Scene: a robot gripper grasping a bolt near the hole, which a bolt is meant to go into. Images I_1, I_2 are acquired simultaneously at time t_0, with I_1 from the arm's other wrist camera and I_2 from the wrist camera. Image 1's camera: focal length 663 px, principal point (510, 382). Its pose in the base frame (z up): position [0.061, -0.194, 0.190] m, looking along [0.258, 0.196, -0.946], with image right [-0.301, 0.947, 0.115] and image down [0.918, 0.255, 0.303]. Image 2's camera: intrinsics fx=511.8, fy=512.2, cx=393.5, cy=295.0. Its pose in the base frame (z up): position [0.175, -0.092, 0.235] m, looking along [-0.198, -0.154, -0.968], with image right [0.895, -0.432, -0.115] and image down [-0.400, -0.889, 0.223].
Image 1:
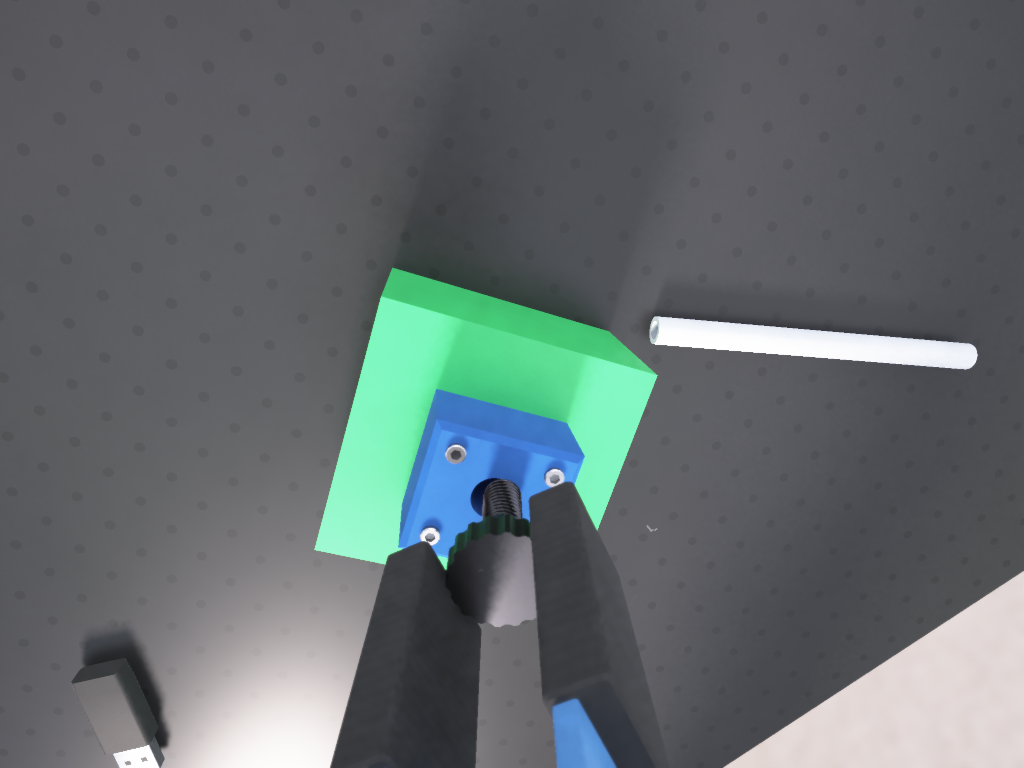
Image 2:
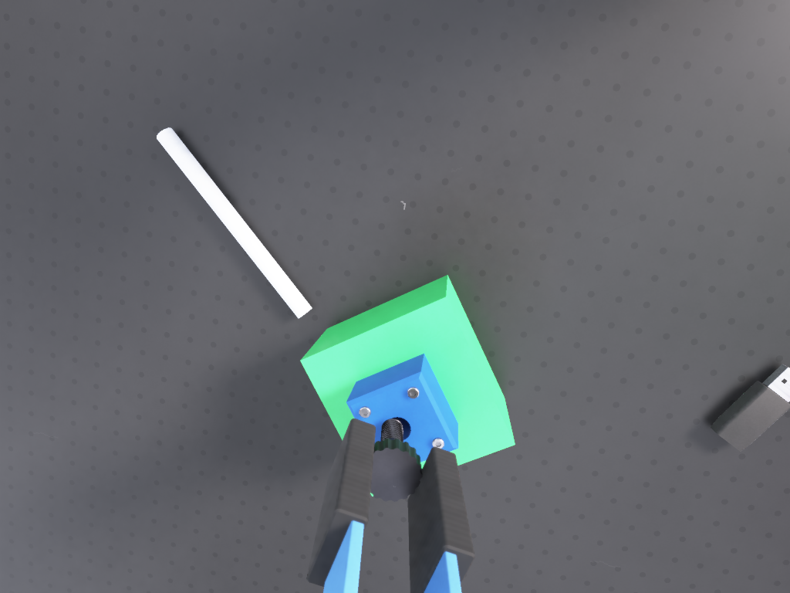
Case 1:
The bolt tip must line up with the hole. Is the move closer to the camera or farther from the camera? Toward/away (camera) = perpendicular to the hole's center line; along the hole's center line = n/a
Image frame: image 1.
farther

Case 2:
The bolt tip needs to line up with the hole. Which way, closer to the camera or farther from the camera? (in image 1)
farther

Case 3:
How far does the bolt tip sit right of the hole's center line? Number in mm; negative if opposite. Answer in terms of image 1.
2.1

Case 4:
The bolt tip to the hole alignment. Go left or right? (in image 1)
left

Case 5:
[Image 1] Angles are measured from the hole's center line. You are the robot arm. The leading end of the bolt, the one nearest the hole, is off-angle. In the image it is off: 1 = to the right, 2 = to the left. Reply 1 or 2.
1

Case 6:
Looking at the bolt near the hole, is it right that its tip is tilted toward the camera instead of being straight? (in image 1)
Yes

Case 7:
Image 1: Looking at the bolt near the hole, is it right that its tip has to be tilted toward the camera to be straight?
No

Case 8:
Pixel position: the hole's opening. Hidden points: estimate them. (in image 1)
(493, 498)

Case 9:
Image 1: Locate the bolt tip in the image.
(502, 494)

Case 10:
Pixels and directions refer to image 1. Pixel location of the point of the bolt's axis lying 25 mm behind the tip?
(502, 568)

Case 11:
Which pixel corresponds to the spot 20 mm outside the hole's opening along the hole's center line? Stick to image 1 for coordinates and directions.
(502, 550)

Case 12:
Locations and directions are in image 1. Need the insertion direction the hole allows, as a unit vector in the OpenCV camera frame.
[-0.11, -0.30, 0.95]

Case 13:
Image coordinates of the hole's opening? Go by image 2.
(398, 429)

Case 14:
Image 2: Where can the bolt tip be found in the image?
(392, 427)

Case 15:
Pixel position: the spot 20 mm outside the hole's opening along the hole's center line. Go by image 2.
(391, 458)

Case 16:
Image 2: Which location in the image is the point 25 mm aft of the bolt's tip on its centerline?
(391, 468)

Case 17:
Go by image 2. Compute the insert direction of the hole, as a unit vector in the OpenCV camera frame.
[0.11, -0.22, 0.97]

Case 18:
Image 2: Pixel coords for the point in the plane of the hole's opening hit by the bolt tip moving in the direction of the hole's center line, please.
(392, 427)

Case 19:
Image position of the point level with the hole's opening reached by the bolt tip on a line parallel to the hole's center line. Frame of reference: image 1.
(502, 493)

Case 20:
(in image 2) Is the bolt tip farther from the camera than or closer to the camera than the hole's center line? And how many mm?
closer, 0.2 mm

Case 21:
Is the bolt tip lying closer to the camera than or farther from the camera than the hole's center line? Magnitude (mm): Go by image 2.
closer, 0.2 mm

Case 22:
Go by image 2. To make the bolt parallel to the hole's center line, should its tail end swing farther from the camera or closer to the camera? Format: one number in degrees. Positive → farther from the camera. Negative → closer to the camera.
-1
